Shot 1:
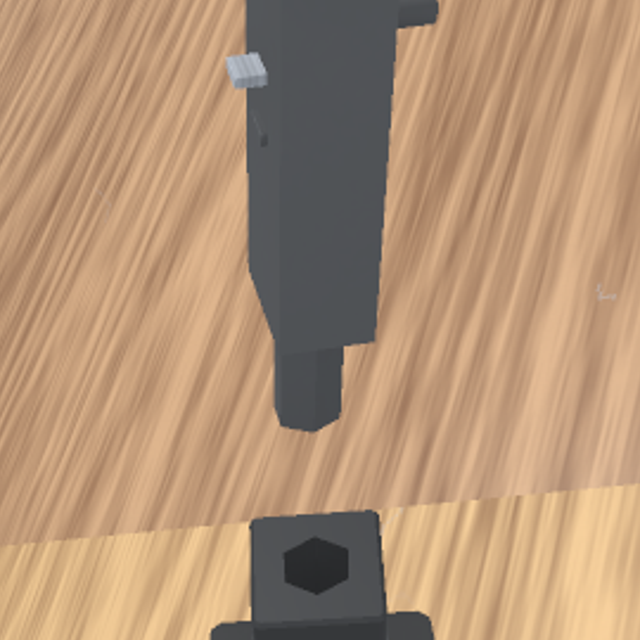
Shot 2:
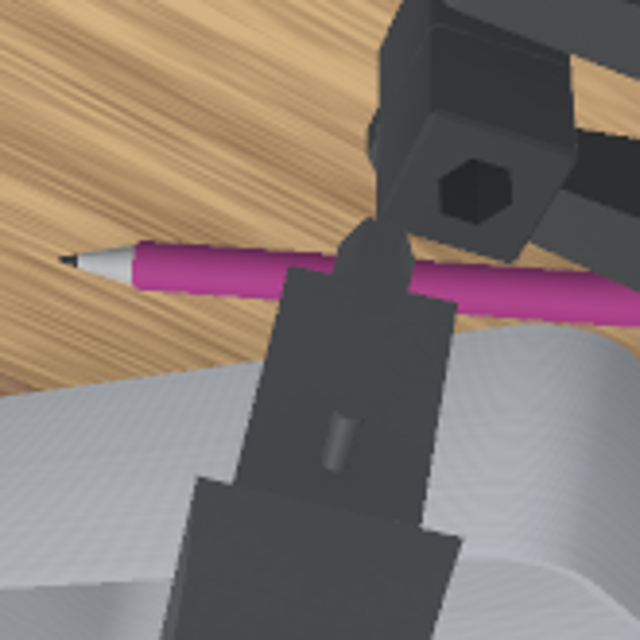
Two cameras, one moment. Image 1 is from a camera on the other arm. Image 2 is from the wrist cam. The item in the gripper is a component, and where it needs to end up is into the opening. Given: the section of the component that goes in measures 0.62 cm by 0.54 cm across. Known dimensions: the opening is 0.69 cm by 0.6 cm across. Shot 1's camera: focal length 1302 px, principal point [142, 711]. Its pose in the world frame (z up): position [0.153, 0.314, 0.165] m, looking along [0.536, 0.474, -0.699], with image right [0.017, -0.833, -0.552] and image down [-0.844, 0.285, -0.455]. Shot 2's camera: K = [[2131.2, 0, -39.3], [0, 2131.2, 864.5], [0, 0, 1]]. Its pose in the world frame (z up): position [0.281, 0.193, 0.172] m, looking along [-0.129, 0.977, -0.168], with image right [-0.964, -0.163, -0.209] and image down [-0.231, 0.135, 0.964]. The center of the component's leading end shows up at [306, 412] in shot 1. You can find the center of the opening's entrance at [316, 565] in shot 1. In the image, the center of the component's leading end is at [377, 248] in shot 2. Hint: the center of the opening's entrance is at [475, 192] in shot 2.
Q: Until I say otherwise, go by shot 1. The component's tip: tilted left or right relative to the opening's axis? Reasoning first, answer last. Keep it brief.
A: Tip at [306, 412]
30 mm back along its center line: [315, 66]
If it were straight, that would be at [290, 101]
The difference has a component of 27.4 px right
At about 14.35 px/mm, that's 27.4 / 14.35 = 1.9 mm
Its back end leans asin(1.9 / 30) = 4° that way, so its tip points left
So: Left
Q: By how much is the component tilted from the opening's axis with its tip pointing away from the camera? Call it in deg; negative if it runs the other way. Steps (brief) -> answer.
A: If it were straight, the component would be seen about 45° from end-on
It's seen about 54° from end-on
Its back end leans 54 - 45 = 9° away from the camera, so its tip points toward the camera
So: -9
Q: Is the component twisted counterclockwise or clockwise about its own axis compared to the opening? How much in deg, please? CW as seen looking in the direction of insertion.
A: Counterclockwise, 10 degrees
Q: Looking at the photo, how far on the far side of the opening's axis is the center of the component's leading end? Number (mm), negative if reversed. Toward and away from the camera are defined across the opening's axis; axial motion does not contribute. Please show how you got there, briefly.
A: Shot 1: tip at [306, 412], opening at [316, 565]
Shot 2: tip at [377, 248], opening at [475, 192]
Let g be the gap along the axis, d the offset away from shot 1's camera, and s the offset to the right in shot 1
s ≈ -0.2 mm
In shot 1 it looks 13.5 mm out along the axis: 0.62 g + 0.78 d = 13.5
In shot 2 it looks 3.6 mm out along the axis: 0.61 g - 0.36 d - 0.71 s = 3.6
Solving: g = 10.8 mm, d = 8.7 mm
So: 8.7
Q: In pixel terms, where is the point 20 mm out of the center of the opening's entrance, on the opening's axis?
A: [308, 407]
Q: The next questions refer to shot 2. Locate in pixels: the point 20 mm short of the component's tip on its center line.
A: [346, 395]
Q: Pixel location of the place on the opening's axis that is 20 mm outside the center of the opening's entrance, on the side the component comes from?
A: [479, 352]
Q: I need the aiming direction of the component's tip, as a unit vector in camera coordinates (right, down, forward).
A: [0.24, -0.73, 0.63]
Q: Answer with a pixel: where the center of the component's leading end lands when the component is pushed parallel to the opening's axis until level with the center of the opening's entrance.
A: [378, 164]
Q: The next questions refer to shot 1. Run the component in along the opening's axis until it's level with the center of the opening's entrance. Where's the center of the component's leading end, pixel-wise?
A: [310, 494]
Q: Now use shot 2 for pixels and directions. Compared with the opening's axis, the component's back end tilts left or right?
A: Left
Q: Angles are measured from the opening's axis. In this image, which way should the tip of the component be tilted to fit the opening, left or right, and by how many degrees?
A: Left, 6 degrees
